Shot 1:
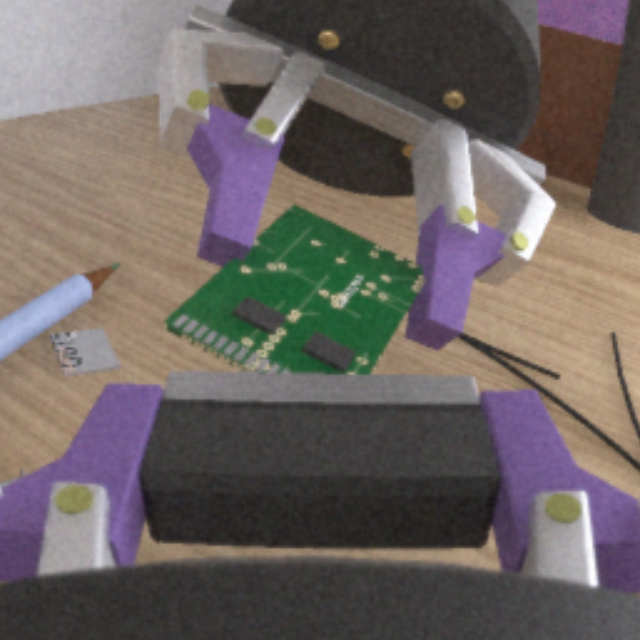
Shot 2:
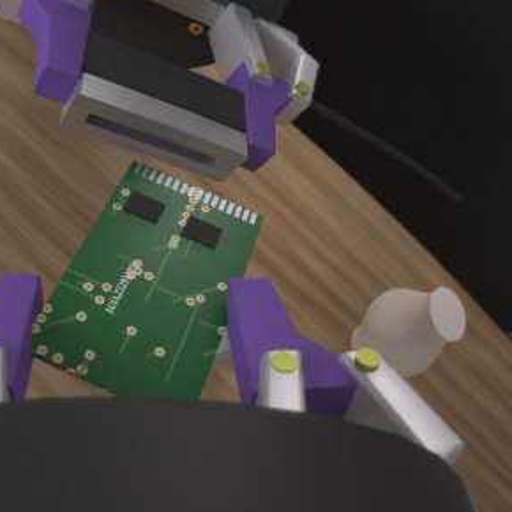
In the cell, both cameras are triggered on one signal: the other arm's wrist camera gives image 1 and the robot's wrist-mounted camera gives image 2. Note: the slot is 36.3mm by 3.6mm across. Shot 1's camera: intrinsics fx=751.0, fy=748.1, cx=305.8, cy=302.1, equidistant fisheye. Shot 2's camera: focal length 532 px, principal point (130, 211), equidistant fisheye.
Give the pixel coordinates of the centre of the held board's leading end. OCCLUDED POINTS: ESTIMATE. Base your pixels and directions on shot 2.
(198, 189)

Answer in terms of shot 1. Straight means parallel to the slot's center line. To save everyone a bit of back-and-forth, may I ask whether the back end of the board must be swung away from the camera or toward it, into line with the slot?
Away

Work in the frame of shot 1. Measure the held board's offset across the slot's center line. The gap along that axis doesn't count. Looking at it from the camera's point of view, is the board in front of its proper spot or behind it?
behind

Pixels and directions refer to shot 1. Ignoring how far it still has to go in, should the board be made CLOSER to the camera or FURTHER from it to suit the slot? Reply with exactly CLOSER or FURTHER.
CLOSER

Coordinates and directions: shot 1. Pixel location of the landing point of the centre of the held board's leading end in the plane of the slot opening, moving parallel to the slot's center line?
(243, 408)

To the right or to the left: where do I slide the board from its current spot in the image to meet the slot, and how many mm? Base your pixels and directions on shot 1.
To the right, 12 mm

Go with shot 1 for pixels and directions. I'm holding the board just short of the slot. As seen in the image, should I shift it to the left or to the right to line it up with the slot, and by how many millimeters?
To the right, 12 mm

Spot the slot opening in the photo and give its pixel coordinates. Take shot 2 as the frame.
(156, 141)

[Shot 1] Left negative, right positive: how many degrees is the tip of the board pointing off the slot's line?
-21°

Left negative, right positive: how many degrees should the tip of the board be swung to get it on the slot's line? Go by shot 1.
21°

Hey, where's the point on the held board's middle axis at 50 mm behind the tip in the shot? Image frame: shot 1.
(353, 248)

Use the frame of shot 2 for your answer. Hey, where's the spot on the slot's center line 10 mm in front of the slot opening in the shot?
(154, 175)

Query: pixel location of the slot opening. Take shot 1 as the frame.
(320, 409)

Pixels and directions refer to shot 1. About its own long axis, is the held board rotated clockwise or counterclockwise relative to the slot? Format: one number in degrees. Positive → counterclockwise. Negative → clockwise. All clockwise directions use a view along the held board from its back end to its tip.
18

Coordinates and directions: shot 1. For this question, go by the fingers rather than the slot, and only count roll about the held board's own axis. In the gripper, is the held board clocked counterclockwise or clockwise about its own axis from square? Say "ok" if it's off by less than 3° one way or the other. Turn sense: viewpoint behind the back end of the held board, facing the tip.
clockwise

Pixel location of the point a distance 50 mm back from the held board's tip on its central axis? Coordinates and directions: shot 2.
(113, 366)

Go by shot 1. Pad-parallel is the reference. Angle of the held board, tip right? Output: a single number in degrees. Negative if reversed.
-22

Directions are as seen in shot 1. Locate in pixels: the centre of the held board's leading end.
(249, 372)

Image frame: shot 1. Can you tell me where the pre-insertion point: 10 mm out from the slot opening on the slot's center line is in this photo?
(321, 372)

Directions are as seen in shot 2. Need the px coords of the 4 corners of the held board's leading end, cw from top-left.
(133, 159), (264, 215), (261, 219), (132, 164)

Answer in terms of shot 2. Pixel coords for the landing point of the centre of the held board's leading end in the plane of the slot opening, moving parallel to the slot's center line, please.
(197, 157)

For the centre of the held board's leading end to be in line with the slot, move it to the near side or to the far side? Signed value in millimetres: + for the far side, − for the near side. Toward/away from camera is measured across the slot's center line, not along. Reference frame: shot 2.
-6

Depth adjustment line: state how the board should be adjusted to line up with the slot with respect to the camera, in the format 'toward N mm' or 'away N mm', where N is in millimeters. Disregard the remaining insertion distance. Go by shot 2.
toward 6 mm
